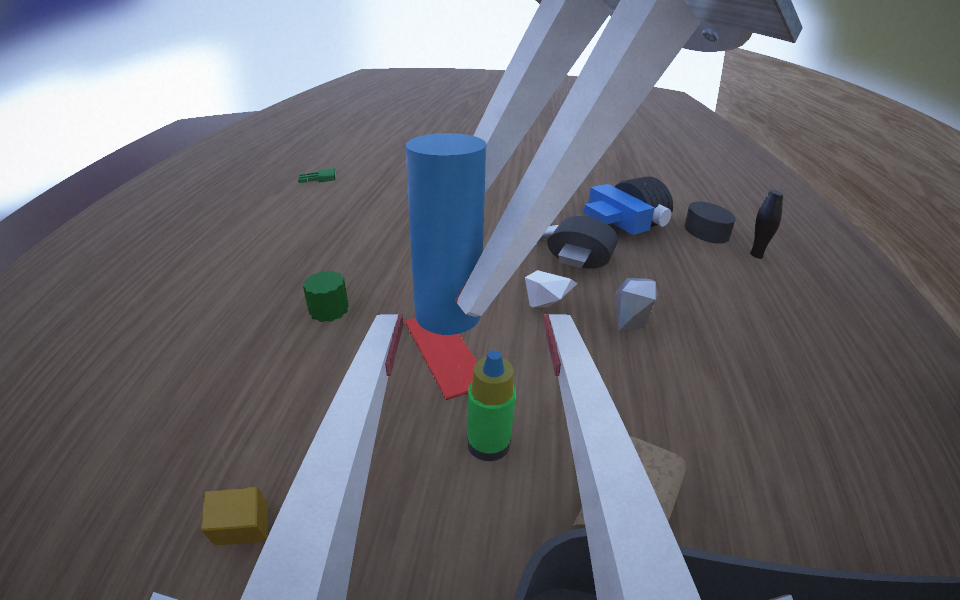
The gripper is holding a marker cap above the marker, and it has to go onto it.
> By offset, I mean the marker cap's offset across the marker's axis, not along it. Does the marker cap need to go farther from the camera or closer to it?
Farther from the camera, by 7.6 mm.

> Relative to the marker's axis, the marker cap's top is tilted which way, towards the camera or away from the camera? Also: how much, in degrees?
0°

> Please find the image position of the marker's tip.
(494, 354)

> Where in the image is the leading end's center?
(447, 314)

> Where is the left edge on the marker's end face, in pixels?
(487, 354)

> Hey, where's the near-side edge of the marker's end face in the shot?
(494, 359)

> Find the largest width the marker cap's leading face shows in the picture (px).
65 px

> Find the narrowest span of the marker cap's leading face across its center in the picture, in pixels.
40 px

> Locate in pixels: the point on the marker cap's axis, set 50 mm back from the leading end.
(446, 154)

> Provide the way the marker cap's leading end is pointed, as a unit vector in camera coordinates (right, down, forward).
[-0.02, 0.81, 0.59]

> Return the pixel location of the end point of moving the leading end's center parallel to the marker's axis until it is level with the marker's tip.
(449, 369)
